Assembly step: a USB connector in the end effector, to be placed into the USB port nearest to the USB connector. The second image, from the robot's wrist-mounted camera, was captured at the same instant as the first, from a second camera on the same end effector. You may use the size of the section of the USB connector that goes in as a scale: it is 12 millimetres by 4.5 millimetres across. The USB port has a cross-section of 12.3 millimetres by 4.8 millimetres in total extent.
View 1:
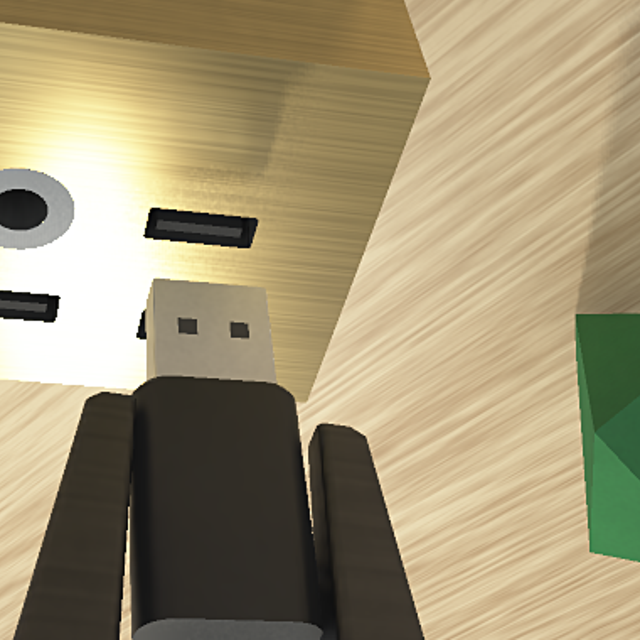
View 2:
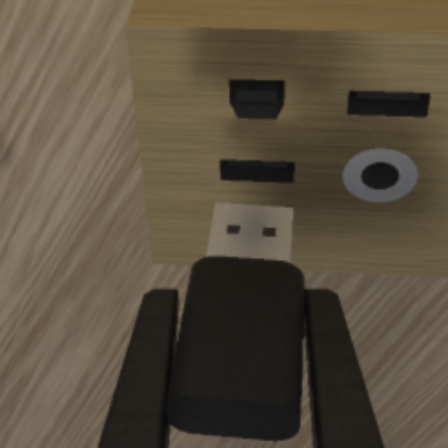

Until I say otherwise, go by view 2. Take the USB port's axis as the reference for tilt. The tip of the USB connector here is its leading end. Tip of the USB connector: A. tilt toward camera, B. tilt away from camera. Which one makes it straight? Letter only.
A
